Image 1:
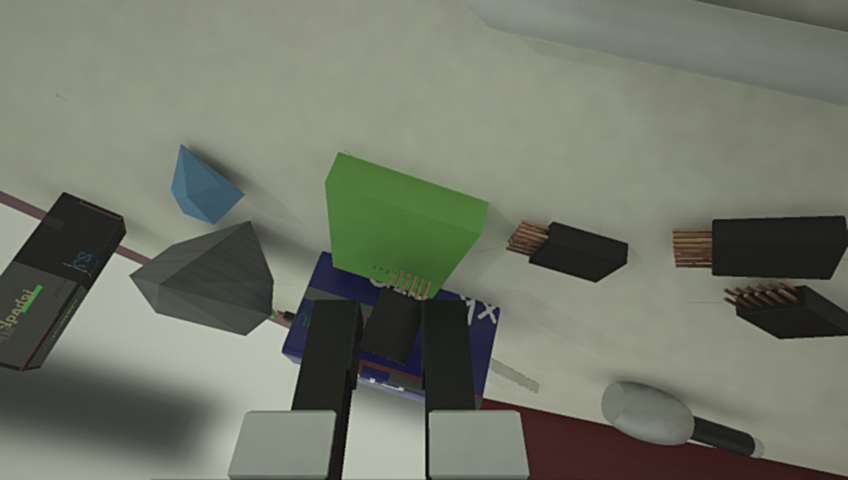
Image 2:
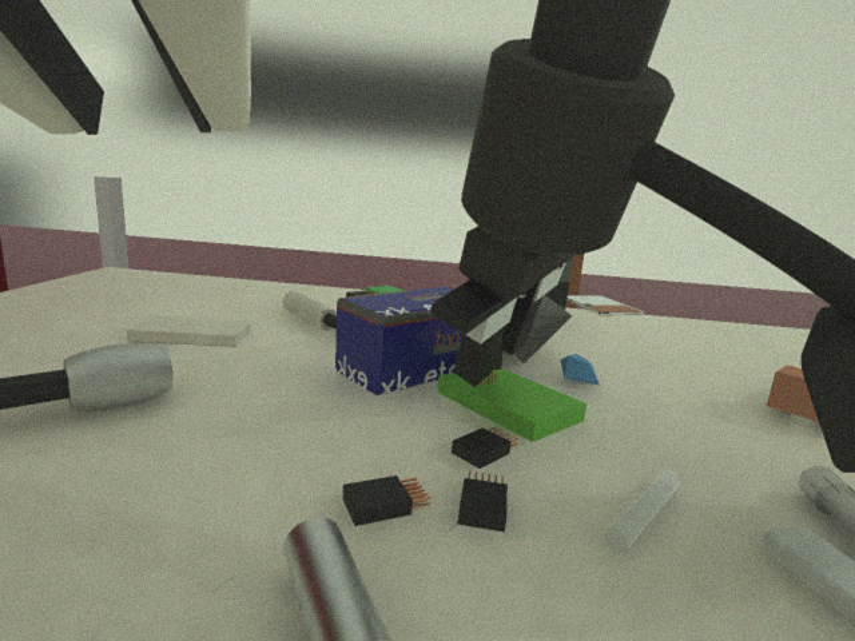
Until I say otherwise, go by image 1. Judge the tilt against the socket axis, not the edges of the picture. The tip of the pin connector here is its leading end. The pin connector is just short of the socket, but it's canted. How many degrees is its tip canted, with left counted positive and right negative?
-4°
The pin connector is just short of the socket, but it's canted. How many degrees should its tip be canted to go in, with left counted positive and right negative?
+4°
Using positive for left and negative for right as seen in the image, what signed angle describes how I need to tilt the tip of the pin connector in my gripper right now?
4°
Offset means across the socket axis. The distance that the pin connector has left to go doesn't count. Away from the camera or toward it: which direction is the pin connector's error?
Toward the camera.
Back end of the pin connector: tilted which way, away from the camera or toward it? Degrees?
Away from the camera, 6°
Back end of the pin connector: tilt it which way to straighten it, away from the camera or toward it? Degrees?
Toward the camera, 6°
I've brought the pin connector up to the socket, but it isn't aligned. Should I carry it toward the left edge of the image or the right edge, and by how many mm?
The left edge, 7 mm
